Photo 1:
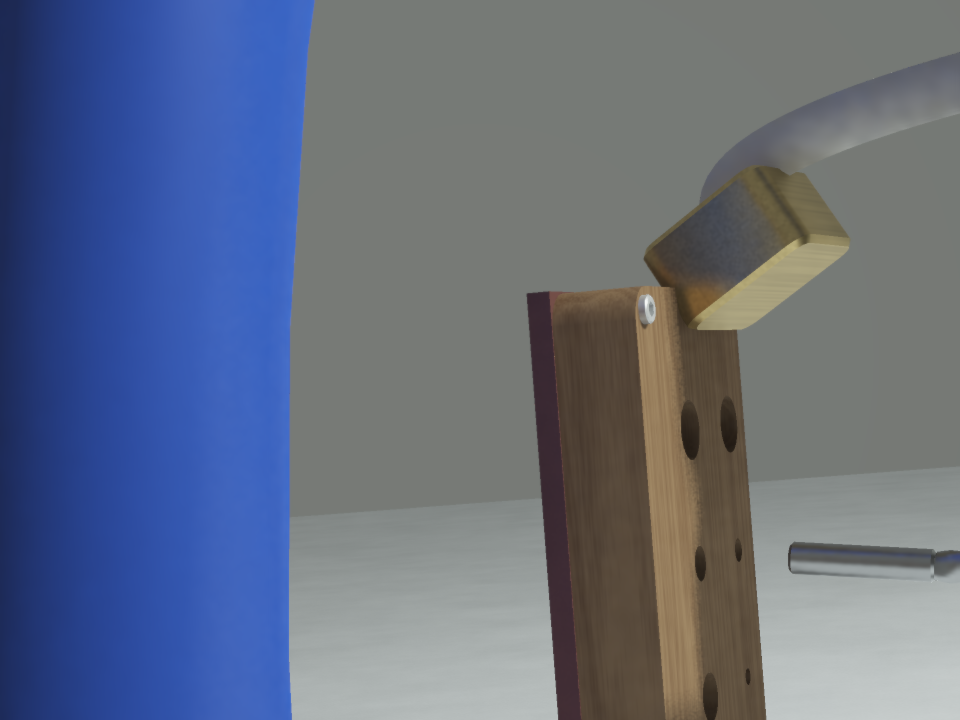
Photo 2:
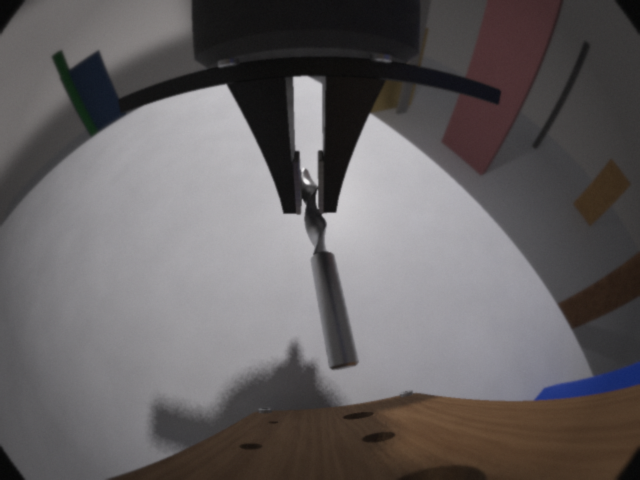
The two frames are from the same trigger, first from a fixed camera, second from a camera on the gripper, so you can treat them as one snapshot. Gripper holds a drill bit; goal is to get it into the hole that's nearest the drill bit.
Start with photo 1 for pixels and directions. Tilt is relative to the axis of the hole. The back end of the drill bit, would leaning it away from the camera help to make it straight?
No
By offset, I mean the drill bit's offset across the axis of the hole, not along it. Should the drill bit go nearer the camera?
Yes
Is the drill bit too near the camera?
No
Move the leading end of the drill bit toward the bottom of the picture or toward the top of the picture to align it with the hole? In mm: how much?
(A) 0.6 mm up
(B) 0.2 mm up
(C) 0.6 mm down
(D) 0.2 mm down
C
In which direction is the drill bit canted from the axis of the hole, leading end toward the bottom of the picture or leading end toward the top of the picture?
up
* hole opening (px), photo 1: [700, 563]
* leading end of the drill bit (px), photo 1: [790, 557]
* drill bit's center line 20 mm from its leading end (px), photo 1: [874, 562]
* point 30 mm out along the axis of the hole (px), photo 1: [823, 559]
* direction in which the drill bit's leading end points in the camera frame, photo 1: [-0.94, -0.02, 0.34]
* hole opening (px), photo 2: [378, 437]
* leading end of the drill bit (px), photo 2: [344, 367]
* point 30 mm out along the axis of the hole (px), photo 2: [364, 328]
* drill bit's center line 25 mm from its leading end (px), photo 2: [327, 282]
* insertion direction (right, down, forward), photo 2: [0.10, 0.85, -0.51]
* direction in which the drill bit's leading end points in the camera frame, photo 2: [0.16, 0.79, -0.59]
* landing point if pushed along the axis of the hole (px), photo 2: [353, 441]
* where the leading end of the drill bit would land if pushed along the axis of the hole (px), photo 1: [708, 560]
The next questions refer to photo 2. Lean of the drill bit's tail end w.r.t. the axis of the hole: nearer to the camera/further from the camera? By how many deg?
5° further
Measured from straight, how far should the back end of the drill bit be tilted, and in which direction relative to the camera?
5°, toward the camera
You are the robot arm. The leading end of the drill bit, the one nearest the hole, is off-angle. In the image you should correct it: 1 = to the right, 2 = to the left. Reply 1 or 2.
2
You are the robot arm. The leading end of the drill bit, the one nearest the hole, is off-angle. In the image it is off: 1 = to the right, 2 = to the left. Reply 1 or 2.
1
